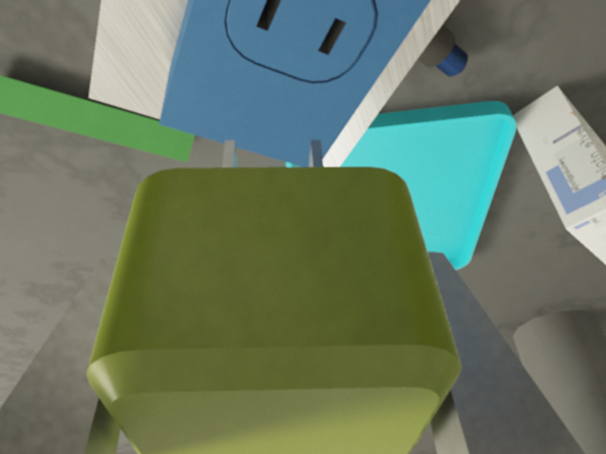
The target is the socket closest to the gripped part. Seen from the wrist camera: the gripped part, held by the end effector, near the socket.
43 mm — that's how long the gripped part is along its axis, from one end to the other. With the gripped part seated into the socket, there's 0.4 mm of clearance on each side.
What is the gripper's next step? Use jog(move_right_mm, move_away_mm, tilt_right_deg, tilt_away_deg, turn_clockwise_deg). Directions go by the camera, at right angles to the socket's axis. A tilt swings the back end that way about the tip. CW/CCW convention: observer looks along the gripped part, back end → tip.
jog(6.0, -4.2, 0, 5, 23)
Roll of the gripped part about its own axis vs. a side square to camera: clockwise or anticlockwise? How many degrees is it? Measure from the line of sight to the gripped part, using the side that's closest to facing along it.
0.0 degrees
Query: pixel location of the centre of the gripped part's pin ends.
(273, 155)
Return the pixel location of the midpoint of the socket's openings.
(301, 24)
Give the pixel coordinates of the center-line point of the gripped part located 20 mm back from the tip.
(274, 255)
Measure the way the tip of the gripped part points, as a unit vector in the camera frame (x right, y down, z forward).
[-0.03, -0.75, 0.66]
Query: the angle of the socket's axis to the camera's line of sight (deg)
29.2
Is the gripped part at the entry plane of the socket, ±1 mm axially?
No
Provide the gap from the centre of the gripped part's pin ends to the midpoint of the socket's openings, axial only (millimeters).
29.6
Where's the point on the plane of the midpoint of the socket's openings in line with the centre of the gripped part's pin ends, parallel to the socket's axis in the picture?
(270, 47)
